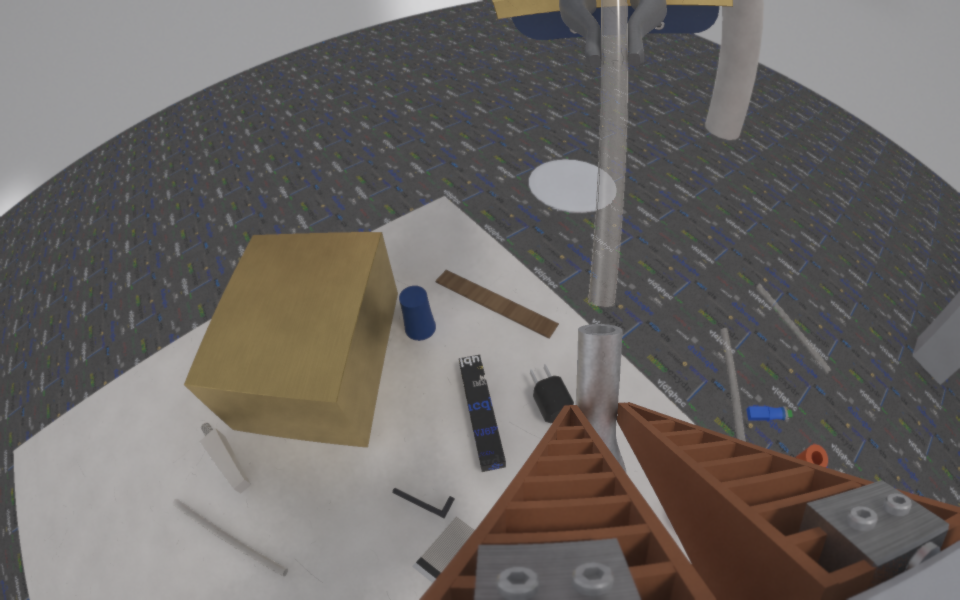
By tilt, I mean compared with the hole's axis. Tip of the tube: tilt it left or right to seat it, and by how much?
Right by 4.7°
